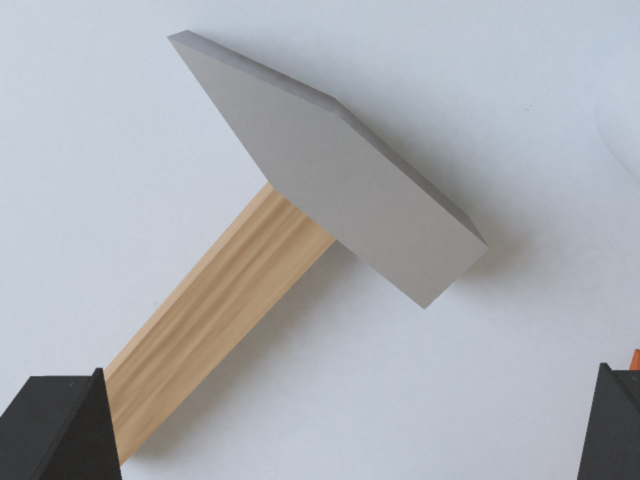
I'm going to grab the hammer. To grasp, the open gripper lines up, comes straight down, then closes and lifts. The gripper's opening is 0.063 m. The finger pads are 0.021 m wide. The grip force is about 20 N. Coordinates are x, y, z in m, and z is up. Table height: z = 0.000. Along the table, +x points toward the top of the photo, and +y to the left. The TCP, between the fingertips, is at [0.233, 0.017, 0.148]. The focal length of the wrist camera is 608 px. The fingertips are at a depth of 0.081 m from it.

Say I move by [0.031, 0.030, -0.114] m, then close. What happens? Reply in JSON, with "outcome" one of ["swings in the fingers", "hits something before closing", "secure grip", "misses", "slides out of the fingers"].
{"outcome": "misses"}

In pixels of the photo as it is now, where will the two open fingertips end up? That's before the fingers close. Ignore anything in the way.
[120, 75] and [339, 72]
